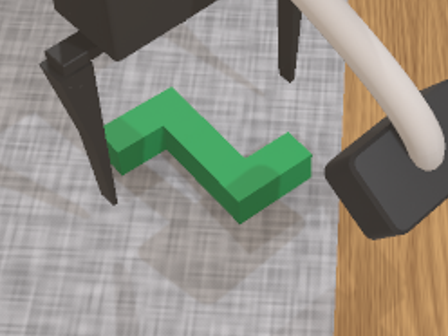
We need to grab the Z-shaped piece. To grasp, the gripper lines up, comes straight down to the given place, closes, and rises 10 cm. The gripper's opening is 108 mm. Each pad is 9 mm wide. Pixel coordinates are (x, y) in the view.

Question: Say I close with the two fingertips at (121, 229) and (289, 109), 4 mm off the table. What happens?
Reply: It's held firmly, and lifts cleanly.
